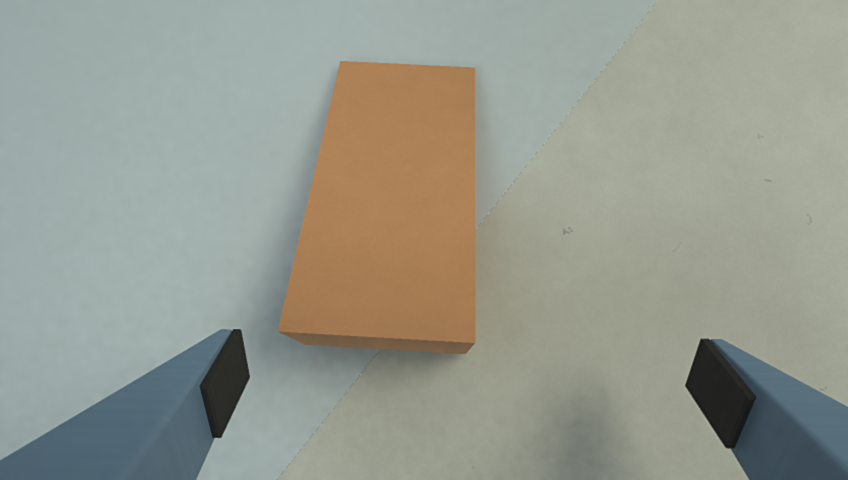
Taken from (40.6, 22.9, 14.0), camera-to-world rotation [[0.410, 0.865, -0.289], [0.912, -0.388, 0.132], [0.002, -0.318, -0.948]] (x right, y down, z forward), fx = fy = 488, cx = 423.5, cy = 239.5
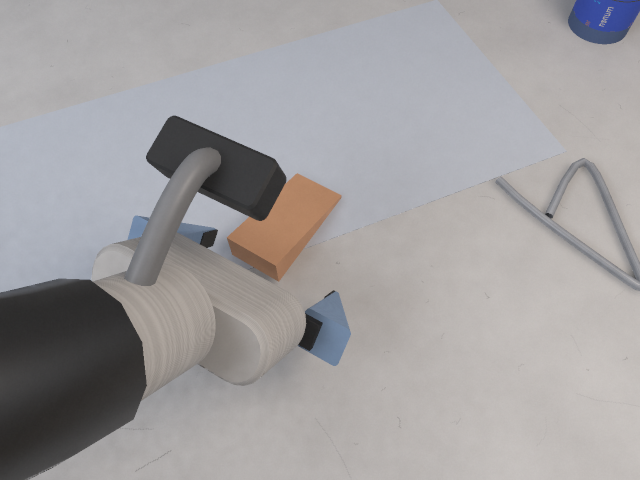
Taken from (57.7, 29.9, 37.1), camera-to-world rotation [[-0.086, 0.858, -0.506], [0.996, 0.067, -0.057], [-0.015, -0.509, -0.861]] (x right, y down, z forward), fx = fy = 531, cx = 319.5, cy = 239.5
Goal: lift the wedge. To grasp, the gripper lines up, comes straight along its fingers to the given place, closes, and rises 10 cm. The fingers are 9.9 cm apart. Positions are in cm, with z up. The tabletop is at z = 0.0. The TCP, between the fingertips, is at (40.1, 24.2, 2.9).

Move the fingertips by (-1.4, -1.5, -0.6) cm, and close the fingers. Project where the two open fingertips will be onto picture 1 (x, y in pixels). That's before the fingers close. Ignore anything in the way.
(177, 327) and (593, 335)

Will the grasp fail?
No.
